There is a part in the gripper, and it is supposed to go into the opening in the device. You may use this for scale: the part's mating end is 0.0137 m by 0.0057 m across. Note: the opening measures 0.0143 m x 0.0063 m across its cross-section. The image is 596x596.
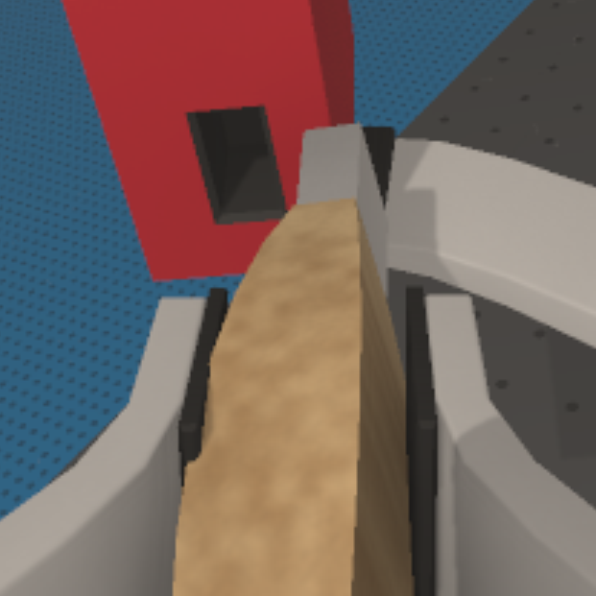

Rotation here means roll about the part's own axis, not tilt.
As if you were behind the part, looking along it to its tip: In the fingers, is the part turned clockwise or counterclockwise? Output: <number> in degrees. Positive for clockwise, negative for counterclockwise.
-12

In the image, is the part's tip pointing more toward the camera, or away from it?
away

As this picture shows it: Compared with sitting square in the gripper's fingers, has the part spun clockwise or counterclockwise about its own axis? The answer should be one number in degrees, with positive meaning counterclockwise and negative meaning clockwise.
12

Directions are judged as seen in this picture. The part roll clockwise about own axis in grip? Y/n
no

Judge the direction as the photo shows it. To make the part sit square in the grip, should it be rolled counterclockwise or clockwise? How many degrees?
clockwise, 12 degrees
